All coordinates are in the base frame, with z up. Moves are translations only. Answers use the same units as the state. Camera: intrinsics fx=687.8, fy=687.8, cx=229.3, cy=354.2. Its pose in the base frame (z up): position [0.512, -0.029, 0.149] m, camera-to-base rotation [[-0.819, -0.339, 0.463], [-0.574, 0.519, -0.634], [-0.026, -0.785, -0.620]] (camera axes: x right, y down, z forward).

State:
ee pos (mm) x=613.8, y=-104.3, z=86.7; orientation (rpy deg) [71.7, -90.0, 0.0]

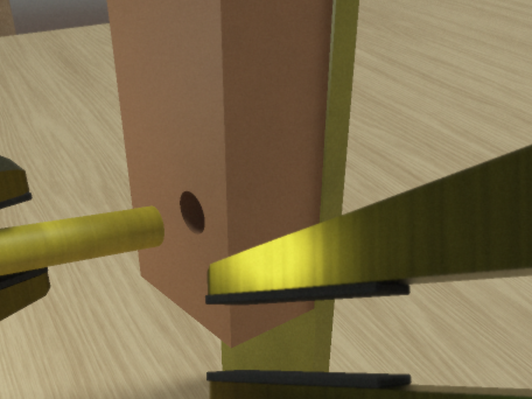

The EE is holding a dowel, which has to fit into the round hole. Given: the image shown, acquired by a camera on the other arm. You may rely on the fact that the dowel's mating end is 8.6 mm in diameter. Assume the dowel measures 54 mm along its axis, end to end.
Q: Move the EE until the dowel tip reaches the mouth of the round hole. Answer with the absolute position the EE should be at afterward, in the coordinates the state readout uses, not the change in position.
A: x=610.7, y=-113.6, z=86.7

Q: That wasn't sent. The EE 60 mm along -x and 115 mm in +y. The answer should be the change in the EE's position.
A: x=-60.0, y=115.0, z=0.0

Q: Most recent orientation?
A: [71.7, -90.0, 0.0]
